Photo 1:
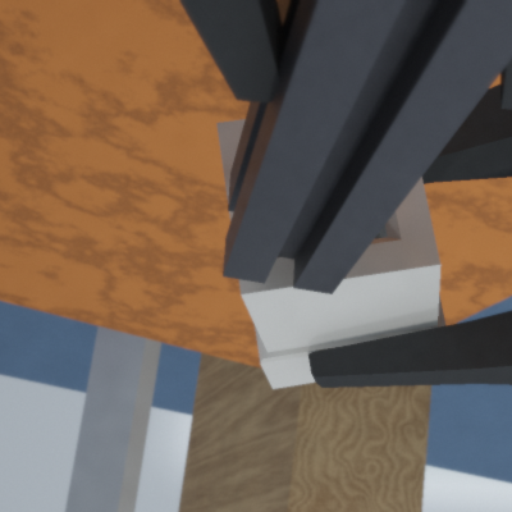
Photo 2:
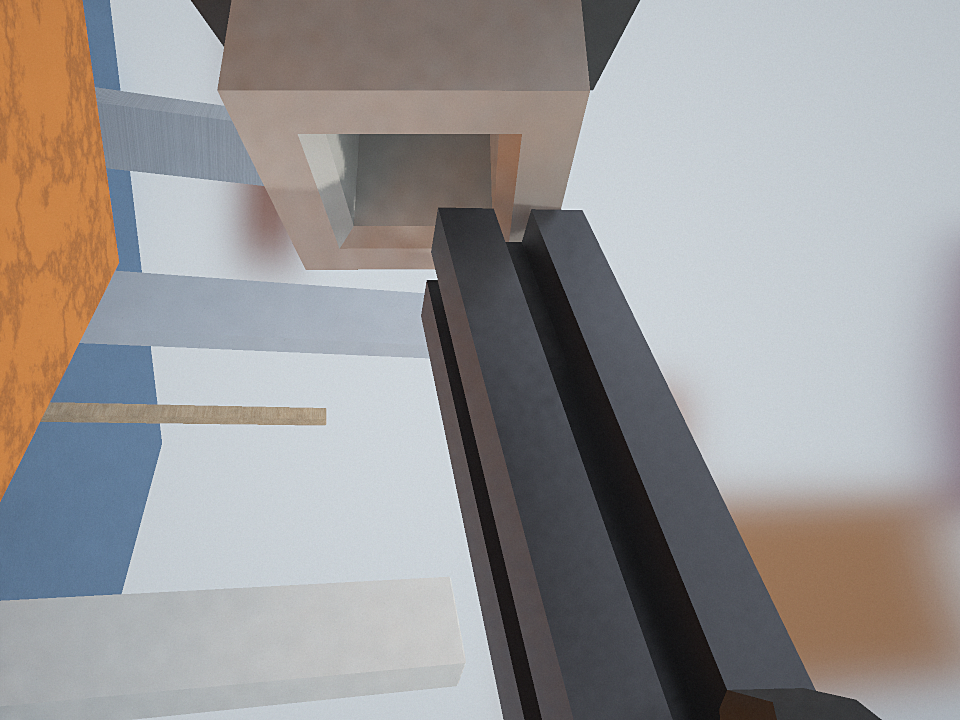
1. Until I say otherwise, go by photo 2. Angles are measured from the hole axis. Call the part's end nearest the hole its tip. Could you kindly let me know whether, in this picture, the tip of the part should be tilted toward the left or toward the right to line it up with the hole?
The tip should be tilted toward the right.

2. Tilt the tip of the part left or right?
Right

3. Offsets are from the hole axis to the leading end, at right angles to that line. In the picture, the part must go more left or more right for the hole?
More left

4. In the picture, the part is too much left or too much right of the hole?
Too much right

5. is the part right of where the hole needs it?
yes

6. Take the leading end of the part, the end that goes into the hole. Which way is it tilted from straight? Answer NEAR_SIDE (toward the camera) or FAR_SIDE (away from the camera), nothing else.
FAR_SIDE

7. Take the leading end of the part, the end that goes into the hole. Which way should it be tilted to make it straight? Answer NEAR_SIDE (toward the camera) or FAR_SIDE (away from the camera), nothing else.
NEAR_SIDE

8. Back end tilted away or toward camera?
toward

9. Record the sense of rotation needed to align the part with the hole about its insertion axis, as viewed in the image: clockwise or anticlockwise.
anticlockwise

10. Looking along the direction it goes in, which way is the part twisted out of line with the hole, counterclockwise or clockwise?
It's twisted 11° clockwise out of line.

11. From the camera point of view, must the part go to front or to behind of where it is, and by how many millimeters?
To front, 7.1 mm

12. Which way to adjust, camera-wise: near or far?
Near.

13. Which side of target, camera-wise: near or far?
Far.
